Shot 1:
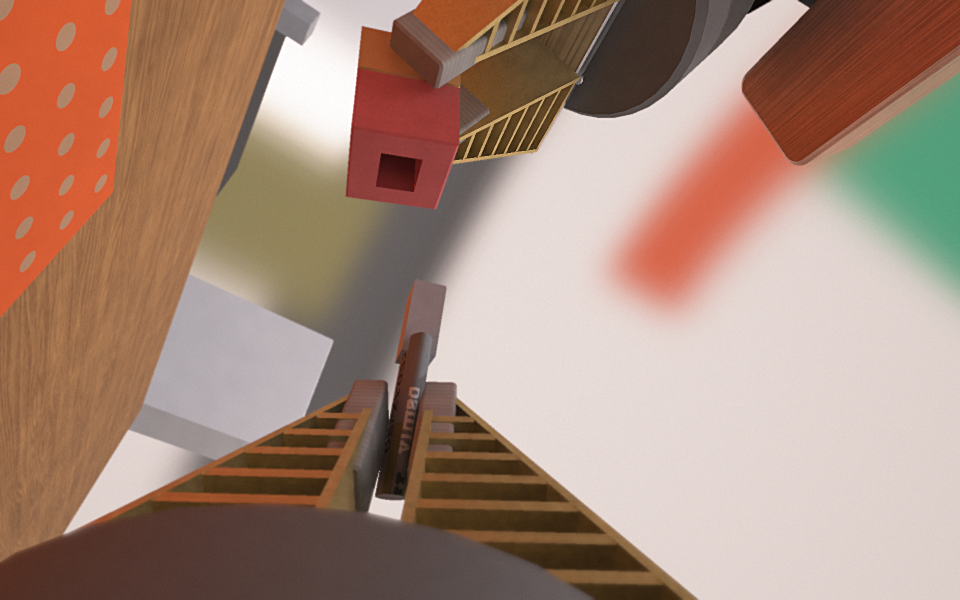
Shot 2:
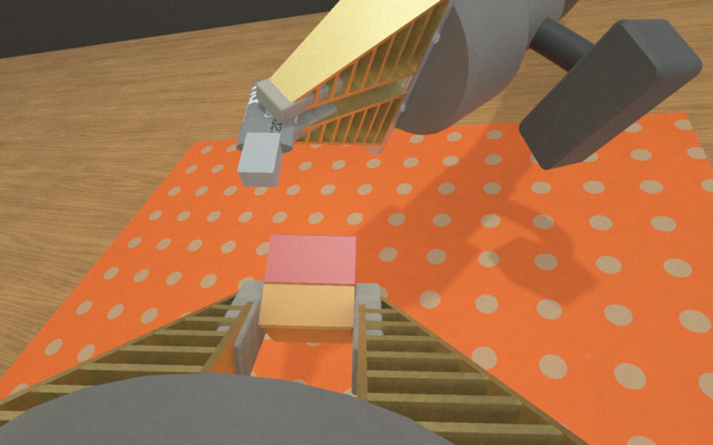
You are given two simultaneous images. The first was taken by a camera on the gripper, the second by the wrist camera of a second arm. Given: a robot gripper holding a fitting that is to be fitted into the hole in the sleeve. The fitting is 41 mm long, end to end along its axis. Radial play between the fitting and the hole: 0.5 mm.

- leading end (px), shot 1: (426, 291)
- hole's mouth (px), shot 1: (398, 173)
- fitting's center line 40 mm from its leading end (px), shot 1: (391, 491)
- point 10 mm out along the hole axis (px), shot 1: (395, 219)
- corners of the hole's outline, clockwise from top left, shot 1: (381, 153), (422, 159), (413, 192), (375, 186)
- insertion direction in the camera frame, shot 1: [-0.01, -0.92, 0.39]
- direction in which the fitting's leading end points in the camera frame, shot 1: [0.12, -0.90, 0.42]
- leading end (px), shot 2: (257, 179)
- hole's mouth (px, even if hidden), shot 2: (316, 248)
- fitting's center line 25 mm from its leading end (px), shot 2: (270, 118)
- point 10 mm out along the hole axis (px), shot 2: (318, 216)
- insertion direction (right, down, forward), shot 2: [-0.02, 0.89, -0.45]
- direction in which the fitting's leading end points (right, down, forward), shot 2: [-0.02, 0.83, -0.56]
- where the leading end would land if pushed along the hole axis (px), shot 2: (249, 233)
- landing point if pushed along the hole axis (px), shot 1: (429, 223)
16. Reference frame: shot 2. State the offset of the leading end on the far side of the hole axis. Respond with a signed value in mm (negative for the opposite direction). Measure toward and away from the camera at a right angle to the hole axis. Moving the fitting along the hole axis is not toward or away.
-5
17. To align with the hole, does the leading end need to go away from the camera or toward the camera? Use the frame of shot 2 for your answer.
away
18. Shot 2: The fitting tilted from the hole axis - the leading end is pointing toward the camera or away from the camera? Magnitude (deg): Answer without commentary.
toward, 7°
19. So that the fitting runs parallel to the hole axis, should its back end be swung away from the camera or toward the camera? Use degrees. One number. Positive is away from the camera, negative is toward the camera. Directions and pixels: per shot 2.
-7
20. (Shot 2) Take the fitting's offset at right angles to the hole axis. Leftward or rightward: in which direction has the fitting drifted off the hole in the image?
Leftward
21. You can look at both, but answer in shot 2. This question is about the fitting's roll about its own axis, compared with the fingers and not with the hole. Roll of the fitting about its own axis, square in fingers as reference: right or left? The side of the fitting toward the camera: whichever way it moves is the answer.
left
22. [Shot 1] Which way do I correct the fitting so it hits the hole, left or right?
left
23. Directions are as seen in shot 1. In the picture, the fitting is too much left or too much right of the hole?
Too much right
